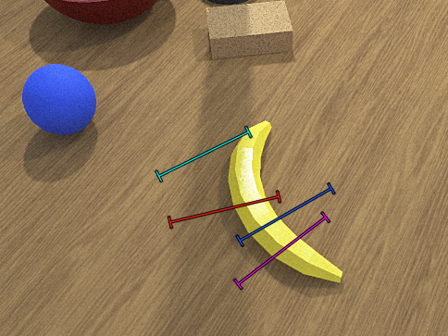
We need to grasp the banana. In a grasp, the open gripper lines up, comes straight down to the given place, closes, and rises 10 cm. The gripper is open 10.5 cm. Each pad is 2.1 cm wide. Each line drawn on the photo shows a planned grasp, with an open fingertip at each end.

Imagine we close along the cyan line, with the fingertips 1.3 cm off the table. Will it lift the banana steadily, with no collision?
No.
